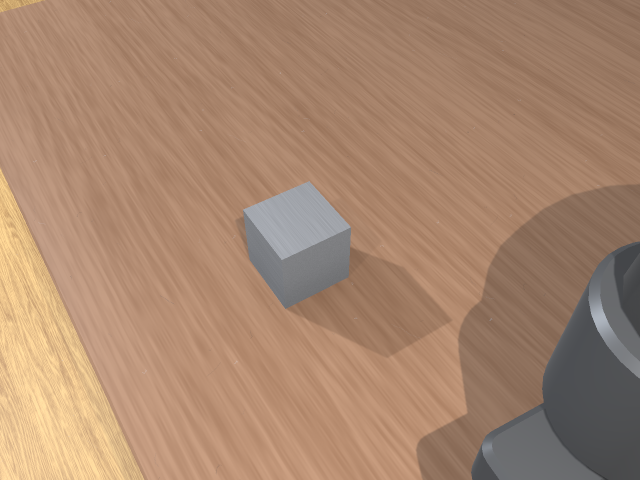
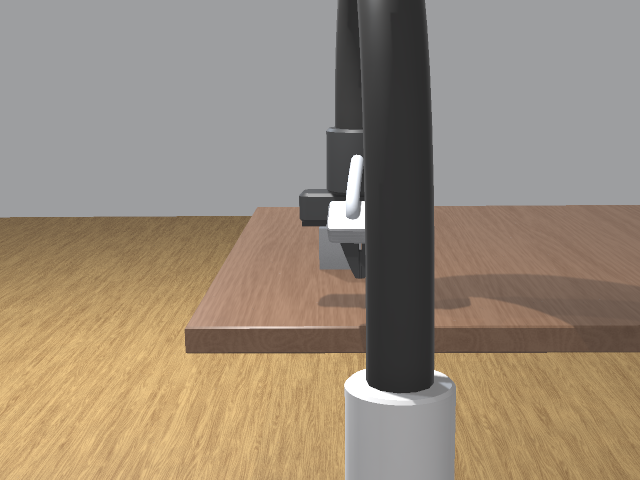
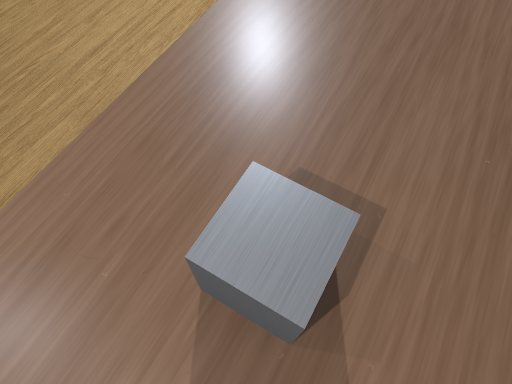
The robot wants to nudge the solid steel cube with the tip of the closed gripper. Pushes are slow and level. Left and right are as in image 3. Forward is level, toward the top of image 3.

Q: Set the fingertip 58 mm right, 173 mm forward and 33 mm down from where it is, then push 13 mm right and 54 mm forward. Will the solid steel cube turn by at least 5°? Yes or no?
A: Yes
